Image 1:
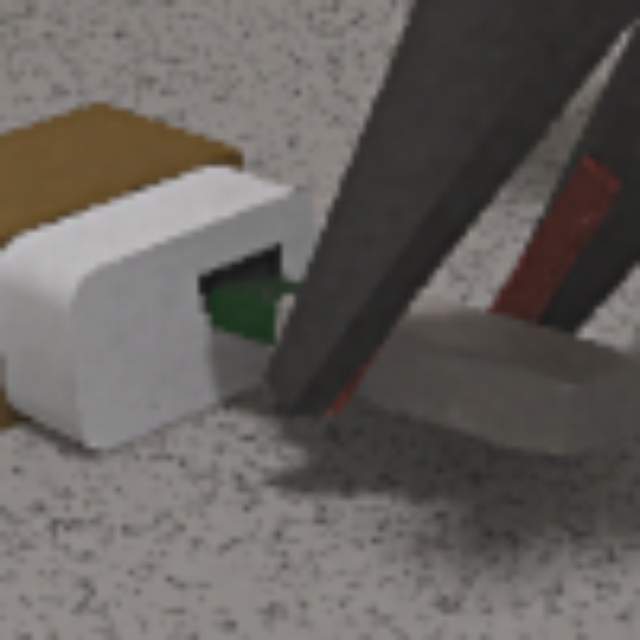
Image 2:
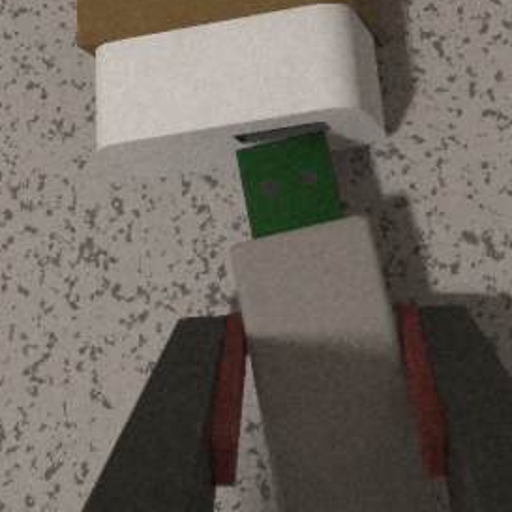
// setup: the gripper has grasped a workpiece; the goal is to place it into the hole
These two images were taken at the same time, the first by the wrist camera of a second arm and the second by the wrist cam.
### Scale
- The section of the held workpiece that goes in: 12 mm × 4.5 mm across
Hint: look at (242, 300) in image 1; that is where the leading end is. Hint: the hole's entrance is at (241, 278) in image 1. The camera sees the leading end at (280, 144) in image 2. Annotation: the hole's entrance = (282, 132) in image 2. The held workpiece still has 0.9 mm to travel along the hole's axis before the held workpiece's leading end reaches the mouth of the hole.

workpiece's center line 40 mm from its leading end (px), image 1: (531, 386)
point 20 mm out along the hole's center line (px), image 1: (364, 326)
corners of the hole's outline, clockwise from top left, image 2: (231, 136), (323, 120), (332, 129), (242, 144)
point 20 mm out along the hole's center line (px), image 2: (297, 293)
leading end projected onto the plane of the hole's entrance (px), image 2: (279, 137)
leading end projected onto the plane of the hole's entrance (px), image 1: (236, 298)

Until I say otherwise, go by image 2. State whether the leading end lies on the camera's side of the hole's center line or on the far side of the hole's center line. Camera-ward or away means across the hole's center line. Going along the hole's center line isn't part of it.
far side

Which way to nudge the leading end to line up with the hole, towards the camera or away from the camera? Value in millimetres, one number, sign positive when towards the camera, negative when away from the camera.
+2

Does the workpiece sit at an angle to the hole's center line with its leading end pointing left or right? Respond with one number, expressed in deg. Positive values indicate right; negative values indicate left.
-6.9

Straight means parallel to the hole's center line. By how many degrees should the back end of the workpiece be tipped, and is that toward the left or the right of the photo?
6.9°, toward the left.

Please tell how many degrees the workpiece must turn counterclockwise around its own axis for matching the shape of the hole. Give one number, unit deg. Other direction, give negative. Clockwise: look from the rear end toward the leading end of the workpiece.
+13.6

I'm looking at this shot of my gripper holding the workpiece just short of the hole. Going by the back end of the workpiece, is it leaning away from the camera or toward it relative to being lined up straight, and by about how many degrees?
Toward the camera, 1.9°

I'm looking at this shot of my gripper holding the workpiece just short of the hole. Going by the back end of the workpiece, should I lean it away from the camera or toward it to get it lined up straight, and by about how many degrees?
Away from the camera, 1.9°
